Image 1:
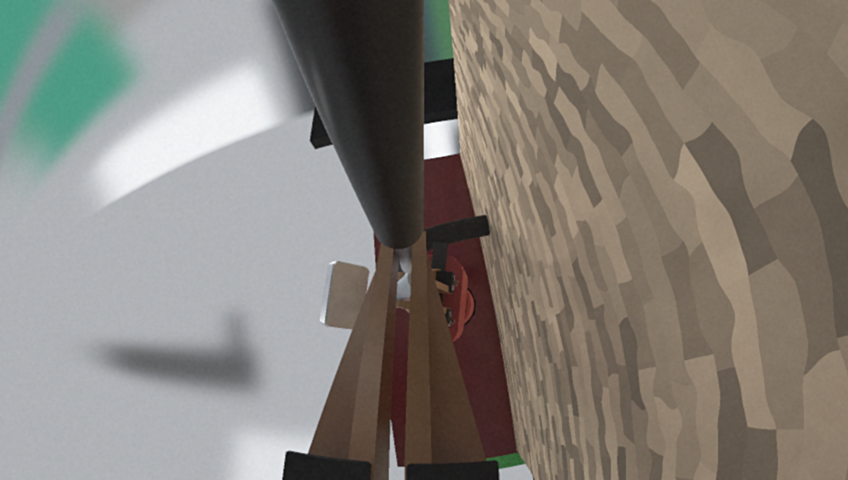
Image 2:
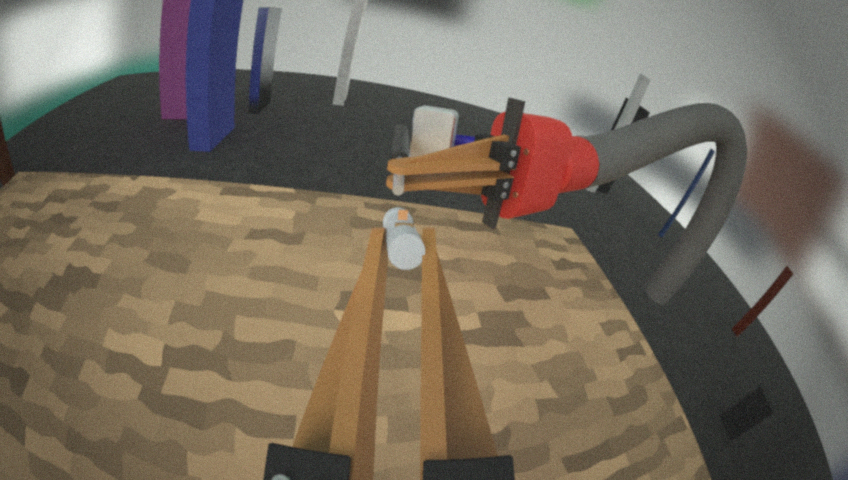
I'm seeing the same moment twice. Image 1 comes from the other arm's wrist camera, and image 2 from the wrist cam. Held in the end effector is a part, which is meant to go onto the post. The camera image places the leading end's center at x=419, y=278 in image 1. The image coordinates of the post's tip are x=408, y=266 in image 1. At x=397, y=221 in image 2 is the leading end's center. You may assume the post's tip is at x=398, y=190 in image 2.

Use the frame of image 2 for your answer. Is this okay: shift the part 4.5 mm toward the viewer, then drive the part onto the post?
No. Tilt the part's tail end 3 deg to the left and 18 deg away from the viewer, pivoting on its leading end. Then make that move, and push it straight on.
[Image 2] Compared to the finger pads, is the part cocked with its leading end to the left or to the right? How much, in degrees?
left, 8 deg
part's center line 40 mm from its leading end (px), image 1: x=400, y=291
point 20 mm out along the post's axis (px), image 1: x=410, y=275
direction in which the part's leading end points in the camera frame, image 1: [0.32, -0.32, -0.89]
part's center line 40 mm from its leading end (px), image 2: x=404, y=244
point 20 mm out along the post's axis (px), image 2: x=397, y=207
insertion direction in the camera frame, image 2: [-0.06, -0.54, 0.84]
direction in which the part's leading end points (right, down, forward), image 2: [-0.14, -0.24, 0.96]
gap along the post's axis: 25.9 mm
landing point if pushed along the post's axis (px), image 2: x=398, y=197
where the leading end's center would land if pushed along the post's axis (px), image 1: x=419, y=267
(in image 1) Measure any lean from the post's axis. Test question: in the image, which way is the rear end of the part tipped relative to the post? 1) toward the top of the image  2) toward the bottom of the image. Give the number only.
2
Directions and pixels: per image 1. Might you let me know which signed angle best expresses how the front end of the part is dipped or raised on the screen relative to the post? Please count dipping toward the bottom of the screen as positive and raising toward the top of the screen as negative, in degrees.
-3°
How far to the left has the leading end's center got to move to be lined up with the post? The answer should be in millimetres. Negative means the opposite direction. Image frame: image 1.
4.5
